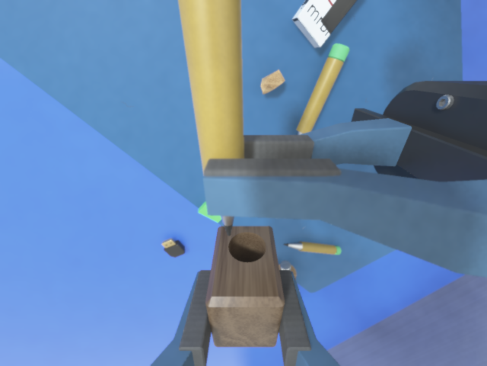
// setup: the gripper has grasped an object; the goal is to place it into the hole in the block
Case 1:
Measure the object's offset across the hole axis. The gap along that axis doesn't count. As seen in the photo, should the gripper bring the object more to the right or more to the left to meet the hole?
It should bring it more to the right.
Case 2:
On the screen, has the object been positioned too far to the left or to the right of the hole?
It has been positioned too far to the left.
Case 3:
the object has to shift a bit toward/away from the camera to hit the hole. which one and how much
away, 4.1 mm
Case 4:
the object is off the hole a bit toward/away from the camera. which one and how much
toward, 4.1 mm
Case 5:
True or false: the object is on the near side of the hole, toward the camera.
True
